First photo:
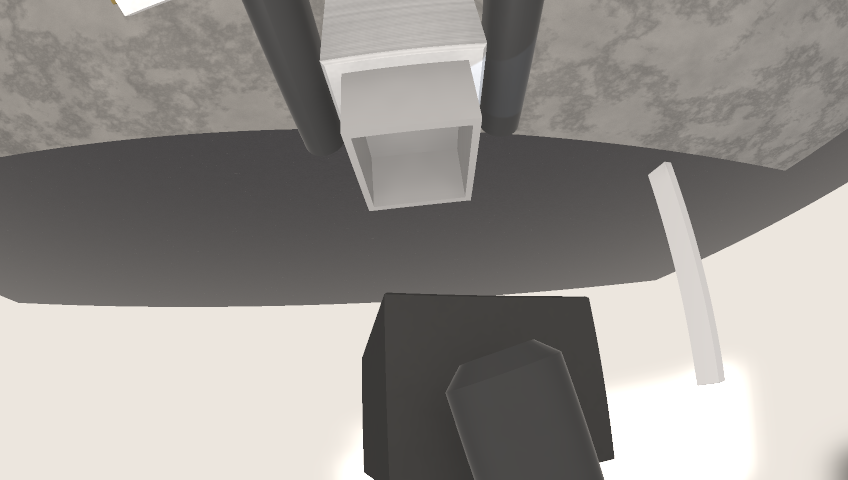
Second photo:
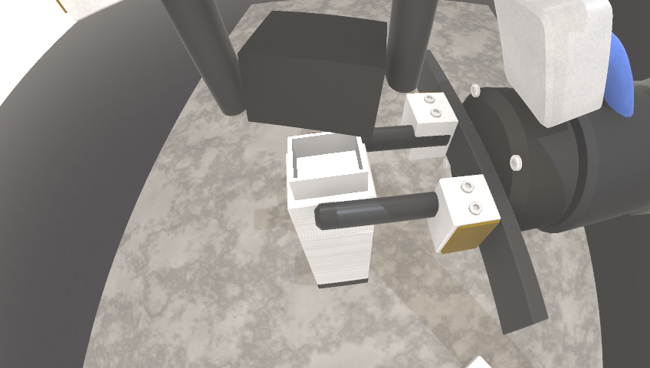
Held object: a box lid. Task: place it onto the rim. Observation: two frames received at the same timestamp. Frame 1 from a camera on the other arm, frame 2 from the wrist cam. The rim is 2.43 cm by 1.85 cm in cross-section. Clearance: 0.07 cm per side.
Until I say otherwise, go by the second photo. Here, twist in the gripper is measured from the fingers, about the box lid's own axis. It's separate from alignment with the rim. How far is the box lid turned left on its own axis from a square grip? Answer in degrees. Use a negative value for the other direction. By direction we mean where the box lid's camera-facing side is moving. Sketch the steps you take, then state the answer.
Across its leading end, its midline runs from [263, 93] to [374, 108]
Square in the fingers, that would run from [260, 102] to [373, 98]
So it's rolled about 15° left
Answer: 15

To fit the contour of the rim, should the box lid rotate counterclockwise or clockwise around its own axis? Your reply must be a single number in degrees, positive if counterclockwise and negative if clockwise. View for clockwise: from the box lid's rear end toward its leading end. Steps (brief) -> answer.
Across its leading end, its midline runs from [263, 93] to [374, 108]
Matched to the rim, that would run from [260, 102] to [373, 98]
So it's rolled about 15° clockwise
Answer: 15

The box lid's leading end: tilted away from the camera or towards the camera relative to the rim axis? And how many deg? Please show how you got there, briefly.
Leading end at [317, 99]
10 mm back along its center line: [318, 66]
If it were straight, that would be at [313, 67]
The difference has a component of 1.0 px away from the camera
At about 2.4 px/mm, that's 1.0 / 2.4 = 0.4 mm
Its rear end leans asin(0.4 / 10) = 2° that way, so its leading end points towards the camera
Answer: 2° towards

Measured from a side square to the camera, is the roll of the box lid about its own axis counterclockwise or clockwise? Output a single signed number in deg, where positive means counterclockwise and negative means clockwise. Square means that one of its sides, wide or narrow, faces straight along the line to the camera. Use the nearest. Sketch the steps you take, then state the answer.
Across its leading end, its midline runs from [263, 93] to [374, 108]
Square to the camera, that would run from [260, 98] to [374, 102]
So it's rolled about 9° clockwise
Answer: -9

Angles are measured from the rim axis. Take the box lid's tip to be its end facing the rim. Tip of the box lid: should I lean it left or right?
Right.

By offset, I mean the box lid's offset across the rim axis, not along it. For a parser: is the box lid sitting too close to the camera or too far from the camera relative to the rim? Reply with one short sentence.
It is too close to the camera.

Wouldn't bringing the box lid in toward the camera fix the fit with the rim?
No
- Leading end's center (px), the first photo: [456, 333]
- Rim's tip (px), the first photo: [416, 171]
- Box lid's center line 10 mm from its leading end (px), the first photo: [462, 407]
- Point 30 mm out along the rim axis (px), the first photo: [438, 372]
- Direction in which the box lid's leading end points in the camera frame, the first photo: [-0.05, -0.88, 0.48]
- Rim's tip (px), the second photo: [325, 153]
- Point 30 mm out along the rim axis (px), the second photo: [315, 77]
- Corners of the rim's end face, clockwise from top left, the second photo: [287, 137], [358, 127], [368, 171], [288, 181]
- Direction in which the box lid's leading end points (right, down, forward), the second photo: [-0.04, 0.60, 0.80]
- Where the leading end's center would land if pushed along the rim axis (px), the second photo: [326, 160]
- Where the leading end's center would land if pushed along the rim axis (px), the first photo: [435, 170]

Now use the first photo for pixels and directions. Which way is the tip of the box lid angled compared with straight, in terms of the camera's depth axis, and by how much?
Away from the camera, 8°

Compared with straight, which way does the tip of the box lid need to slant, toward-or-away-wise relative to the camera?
Toward the camera

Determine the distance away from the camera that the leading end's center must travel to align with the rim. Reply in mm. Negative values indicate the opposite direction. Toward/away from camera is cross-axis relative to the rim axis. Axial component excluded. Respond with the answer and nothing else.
-0.2
